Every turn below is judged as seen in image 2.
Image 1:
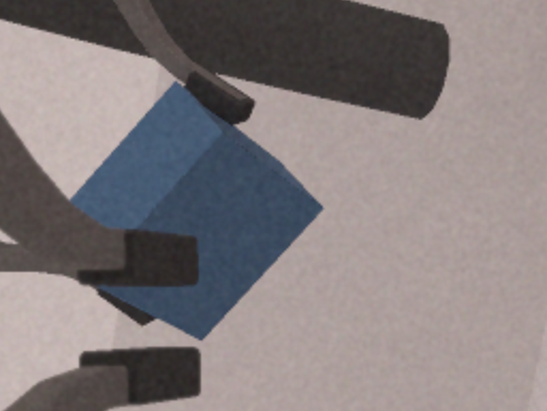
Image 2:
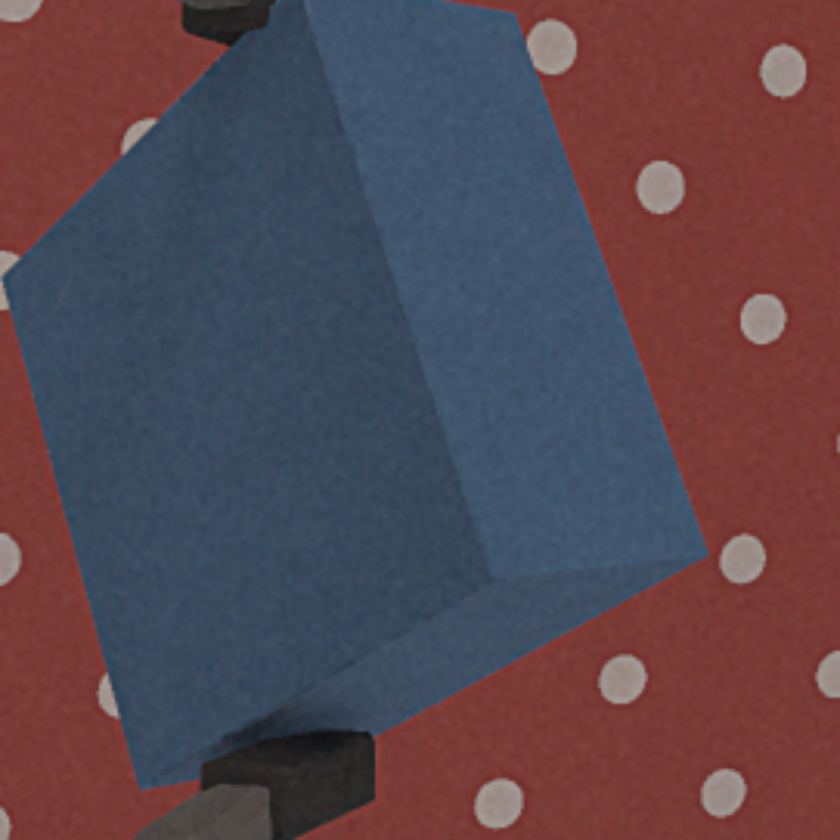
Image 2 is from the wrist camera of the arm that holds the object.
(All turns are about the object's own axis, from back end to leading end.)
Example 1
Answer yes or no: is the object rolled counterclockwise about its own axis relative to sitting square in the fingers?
yes
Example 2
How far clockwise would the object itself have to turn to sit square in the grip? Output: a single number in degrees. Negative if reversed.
24
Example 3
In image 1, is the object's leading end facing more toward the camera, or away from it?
toward
